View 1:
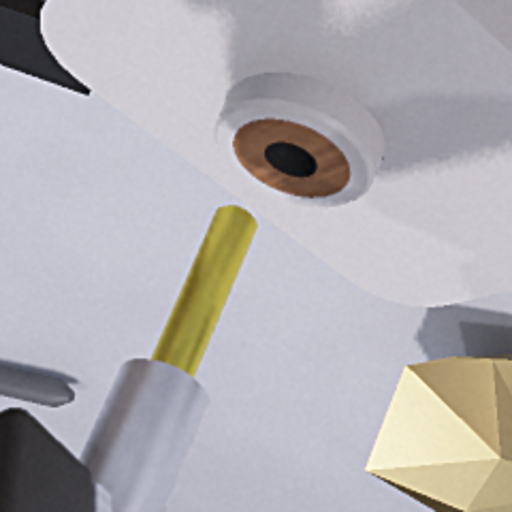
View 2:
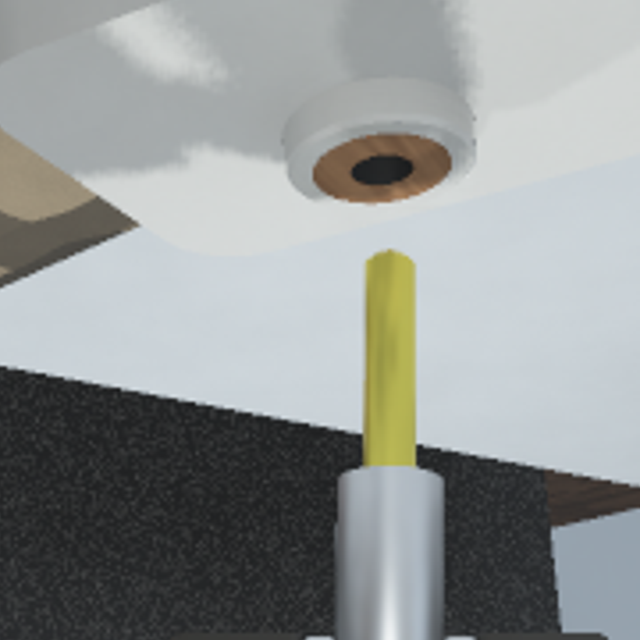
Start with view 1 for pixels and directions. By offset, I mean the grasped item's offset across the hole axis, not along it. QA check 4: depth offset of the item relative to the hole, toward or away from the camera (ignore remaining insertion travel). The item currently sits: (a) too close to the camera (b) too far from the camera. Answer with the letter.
b
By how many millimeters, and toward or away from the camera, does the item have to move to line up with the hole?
2.2 mm toward the camera.
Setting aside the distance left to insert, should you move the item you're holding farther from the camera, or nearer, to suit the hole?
Nearer
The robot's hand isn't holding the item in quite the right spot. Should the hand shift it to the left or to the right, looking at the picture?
It should shift it to the right.
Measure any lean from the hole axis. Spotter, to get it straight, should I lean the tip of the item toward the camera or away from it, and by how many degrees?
Toward the camera, 7°
